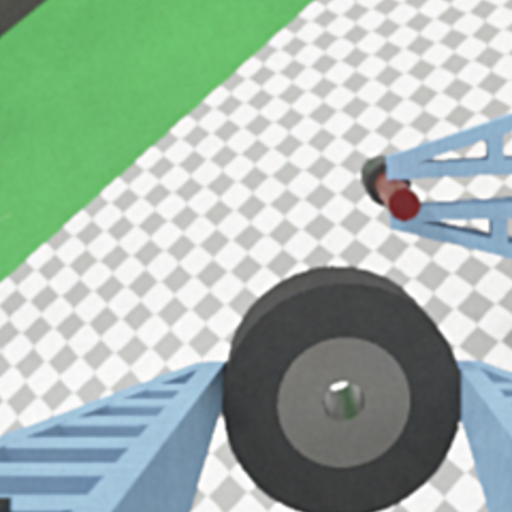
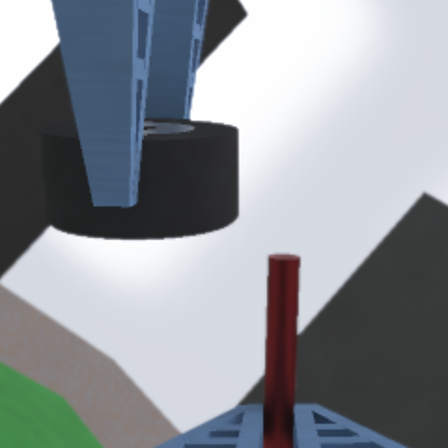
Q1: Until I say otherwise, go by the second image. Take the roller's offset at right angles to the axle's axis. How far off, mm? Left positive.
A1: 26 mm
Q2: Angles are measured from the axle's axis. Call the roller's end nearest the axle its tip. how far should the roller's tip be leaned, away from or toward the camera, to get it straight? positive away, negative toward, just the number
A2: -4.9°
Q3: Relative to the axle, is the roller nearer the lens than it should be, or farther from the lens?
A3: Farther
